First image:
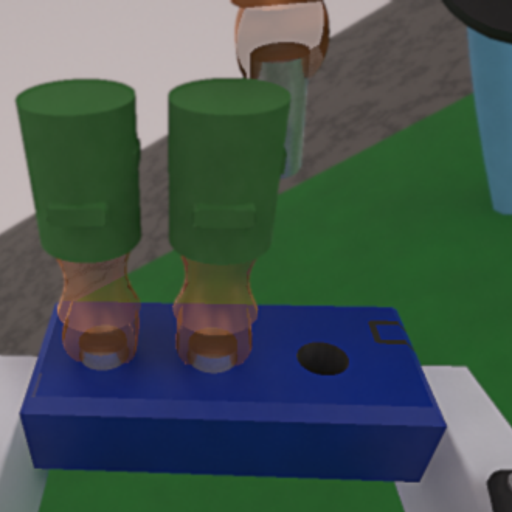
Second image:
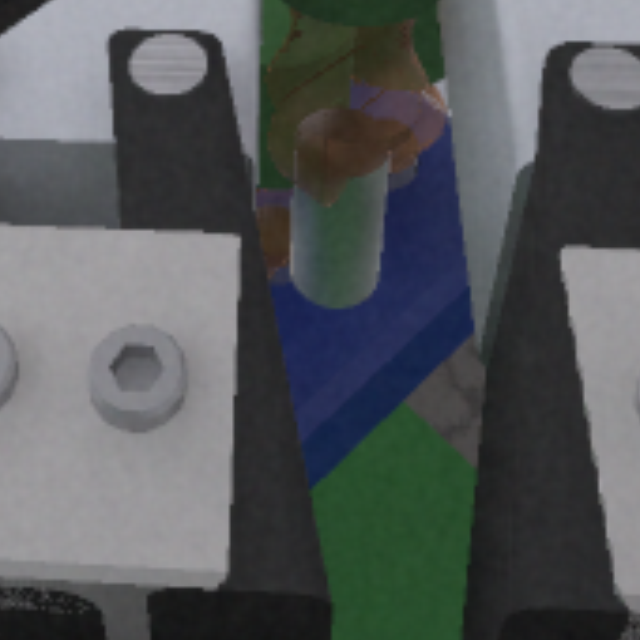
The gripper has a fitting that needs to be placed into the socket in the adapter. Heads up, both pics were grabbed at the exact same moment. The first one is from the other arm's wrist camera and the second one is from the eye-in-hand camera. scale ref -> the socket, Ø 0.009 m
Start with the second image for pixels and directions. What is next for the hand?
Tilt the fitting's back end 7.2° nearer to the camera, pivoting on its tip. Shift the fitting 19 mm to the left and 6 mm further from the camera. Then guide it straight in.
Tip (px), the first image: (275, 167)
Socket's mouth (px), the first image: (322, 358)
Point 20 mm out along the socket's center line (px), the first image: (347, 257)
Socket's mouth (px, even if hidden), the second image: (150, 352)
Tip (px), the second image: (334, 272)
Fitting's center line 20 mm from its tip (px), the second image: (344, 121)
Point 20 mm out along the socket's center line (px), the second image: (141, 251)
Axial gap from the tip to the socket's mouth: 27 mm
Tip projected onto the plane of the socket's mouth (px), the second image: (323, 408)
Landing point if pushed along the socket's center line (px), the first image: (258, 299)
